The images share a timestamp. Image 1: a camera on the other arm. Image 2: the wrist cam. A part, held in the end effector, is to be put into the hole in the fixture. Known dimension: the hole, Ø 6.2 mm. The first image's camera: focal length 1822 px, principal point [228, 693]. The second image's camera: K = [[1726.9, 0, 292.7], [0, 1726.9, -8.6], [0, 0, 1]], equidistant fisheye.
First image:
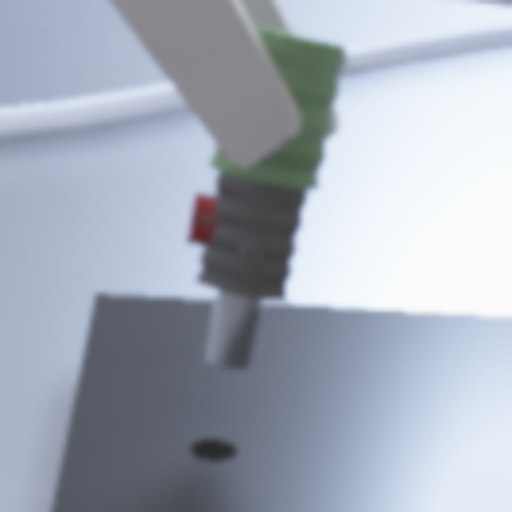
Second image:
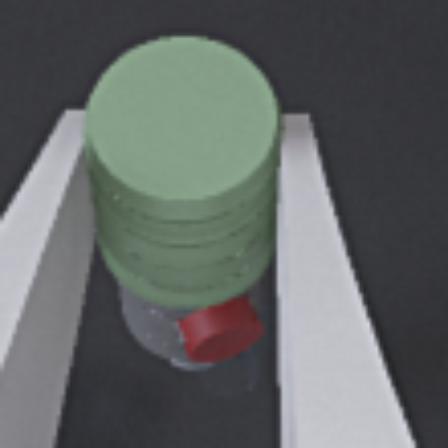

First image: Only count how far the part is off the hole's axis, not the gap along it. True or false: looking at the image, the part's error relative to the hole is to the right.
True
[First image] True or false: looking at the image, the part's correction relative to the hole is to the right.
False
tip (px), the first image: [226, 363]
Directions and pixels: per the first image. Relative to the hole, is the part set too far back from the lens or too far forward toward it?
Too far back from the lens, 5.8 mm.
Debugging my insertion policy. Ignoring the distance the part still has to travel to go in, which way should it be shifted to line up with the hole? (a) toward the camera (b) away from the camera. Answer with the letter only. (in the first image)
a
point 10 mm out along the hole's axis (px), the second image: [257, 334]
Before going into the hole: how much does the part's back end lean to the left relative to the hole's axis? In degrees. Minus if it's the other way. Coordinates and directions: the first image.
-9
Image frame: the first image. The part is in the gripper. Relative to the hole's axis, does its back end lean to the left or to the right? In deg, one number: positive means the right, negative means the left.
+9
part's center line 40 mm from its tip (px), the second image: [182, 119]
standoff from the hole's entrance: 9.5 mm
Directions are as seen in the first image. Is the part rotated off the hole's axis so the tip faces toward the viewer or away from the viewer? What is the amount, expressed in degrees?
toward, 14 deg
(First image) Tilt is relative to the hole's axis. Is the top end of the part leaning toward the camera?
No
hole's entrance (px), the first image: [213, 450]
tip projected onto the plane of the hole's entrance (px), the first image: [222, 430]
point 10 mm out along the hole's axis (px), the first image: [217, 378]
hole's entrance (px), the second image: [227, 367]
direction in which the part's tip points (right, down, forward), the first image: [-0.20, 0.91, 0.36]
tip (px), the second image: [193, 340]
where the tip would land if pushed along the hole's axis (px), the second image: [168, 371]
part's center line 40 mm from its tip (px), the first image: [292, 38]
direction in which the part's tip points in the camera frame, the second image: [-0.03, 0.56, 0.83]
